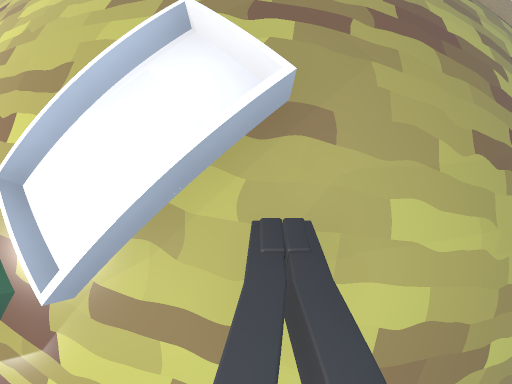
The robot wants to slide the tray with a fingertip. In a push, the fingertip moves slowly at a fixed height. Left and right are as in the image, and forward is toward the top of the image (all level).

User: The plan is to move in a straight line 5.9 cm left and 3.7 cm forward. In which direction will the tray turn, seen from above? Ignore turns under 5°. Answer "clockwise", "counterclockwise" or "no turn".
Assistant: no turn

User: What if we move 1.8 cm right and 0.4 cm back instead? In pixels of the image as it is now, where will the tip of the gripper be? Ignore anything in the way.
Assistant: [325, 252]

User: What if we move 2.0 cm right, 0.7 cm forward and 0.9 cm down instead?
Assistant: [324, 227]
